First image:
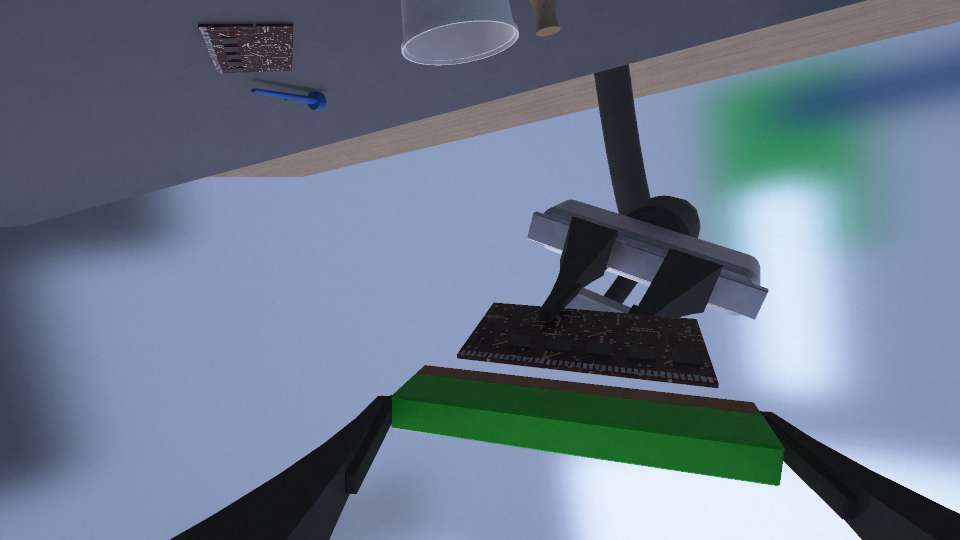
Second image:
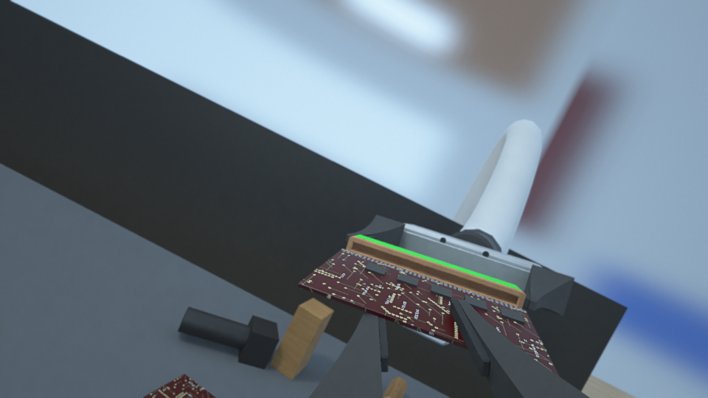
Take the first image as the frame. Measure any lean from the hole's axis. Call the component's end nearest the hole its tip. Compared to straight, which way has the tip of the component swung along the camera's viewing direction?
Away from the camera
